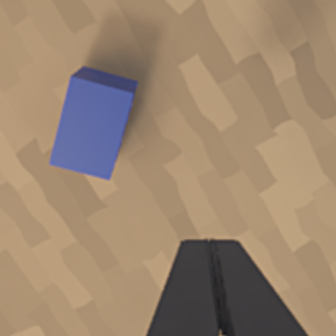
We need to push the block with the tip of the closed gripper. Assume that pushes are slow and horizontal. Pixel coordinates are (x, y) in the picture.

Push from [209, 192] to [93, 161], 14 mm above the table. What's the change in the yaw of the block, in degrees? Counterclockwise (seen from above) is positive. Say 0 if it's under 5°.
-40
